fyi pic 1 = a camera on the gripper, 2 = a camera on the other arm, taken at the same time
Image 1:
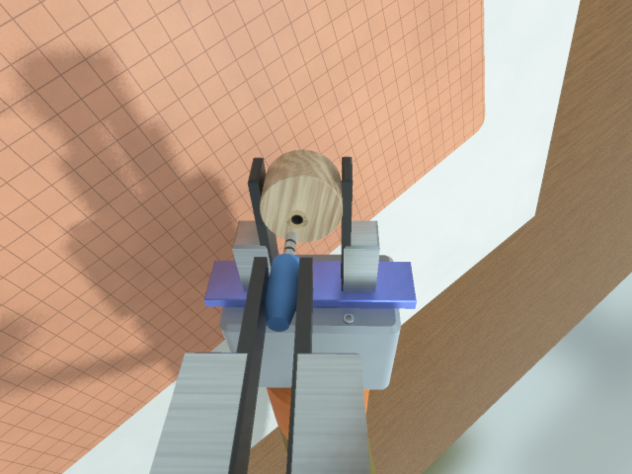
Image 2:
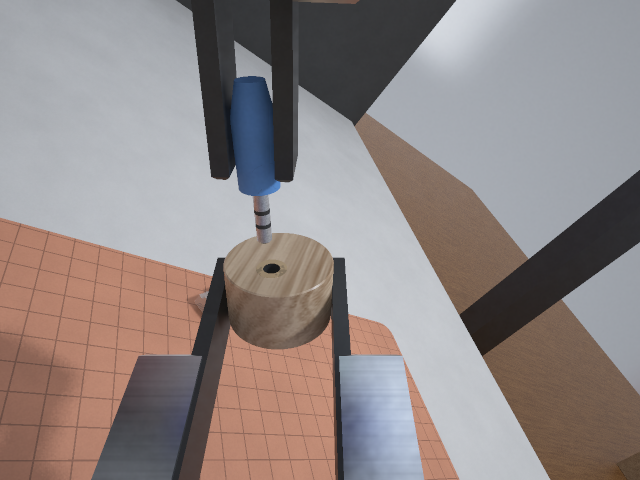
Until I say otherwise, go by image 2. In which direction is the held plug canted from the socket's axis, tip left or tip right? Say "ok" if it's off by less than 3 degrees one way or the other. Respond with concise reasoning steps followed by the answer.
Tip at (264, 241)
30 mm back along its center line: (252, 112)
If it were straight, that would be at (259, 112)
The difference has a component of 6.3 px left
At about 5.15 px/mm, that's 6.3 / 5.15 = 1.2 mm
Its back end leans asin(1.2 / 30) = 2° that way, so its tip points right
Answer: ok

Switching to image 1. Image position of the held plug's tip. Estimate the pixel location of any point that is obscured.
(291, 234)

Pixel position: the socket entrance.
(297, 219)

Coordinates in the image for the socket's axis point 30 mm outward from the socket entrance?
(292, 284)

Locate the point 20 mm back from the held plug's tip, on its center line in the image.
(284, 279)

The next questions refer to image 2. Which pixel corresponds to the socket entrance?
(271, 268)

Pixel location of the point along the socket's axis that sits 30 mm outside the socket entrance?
(267, 151)

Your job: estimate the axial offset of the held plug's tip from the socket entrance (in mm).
8.0

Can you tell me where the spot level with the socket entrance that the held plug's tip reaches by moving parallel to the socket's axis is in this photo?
(266, 268)

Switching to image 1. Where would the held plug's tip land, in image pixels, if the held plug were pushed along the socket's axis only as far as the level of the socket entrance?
(293, 219)
